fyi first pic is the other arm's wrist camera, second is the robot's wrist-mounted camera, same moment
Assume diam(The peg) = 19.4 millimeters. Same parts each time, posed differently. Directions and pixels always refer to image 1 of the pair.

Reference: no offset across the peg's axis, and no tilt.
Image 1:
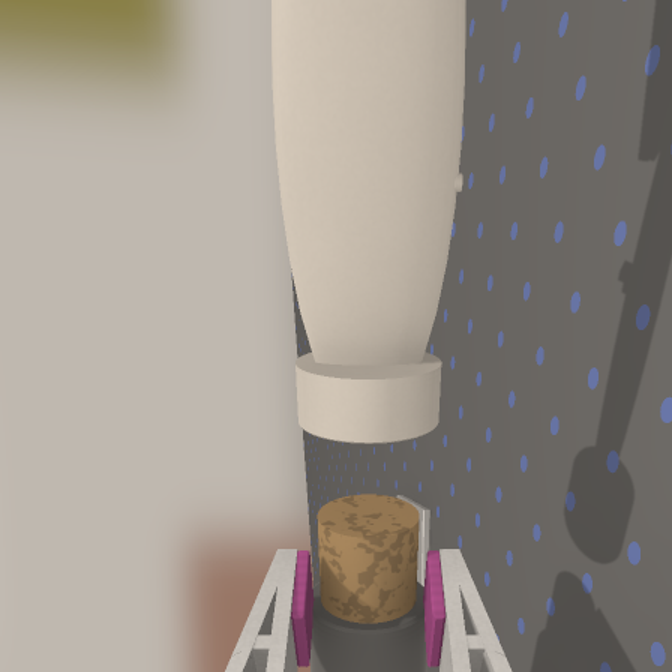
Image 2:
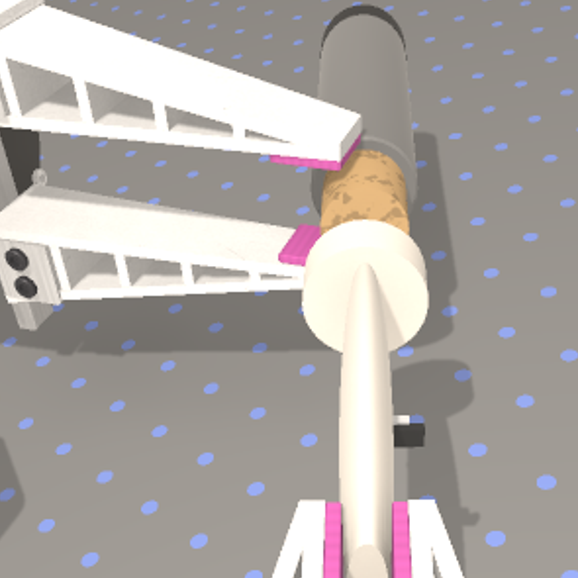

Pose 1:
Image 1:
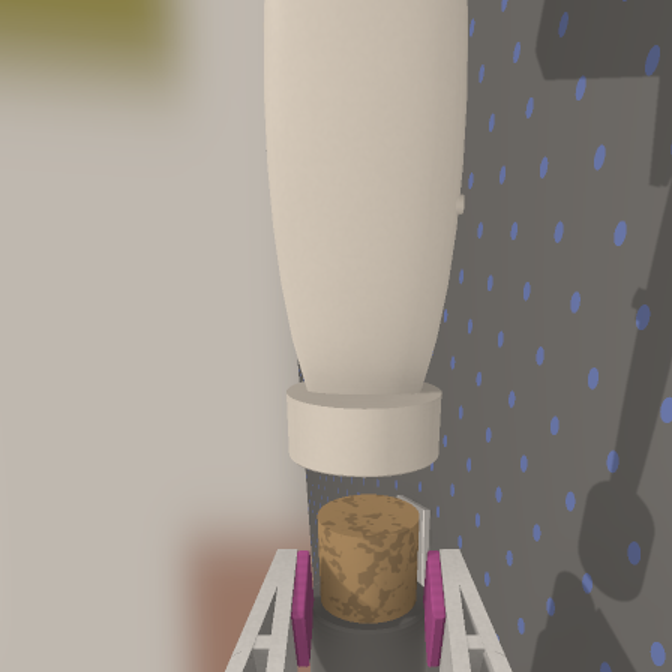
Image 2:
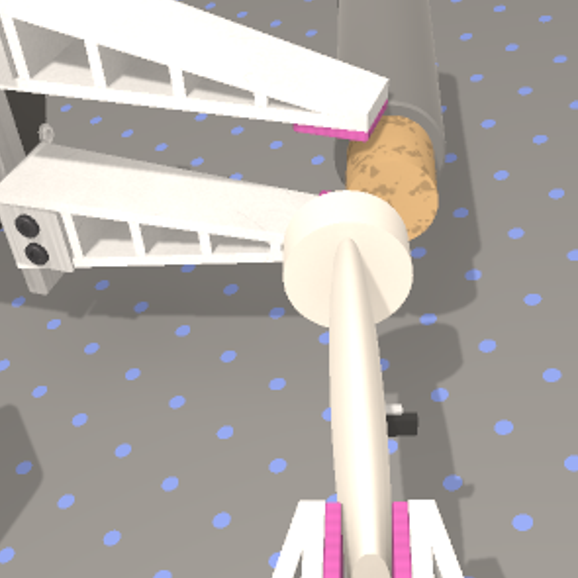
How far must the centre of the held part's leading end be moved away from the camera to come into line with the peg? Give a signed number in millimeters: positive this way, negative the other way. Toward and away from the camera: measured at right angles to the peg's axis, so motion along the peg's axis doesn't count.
9.5
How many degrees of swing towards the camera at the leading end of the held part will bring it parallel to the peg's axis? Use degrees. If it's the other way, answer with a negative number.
-3
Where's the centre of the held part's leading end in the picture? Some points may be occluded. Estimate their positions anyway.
x=363, y=453
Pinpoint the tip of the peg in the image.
x=368, y=514
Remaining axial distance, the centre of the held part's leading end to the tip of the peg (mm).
15.7 mm
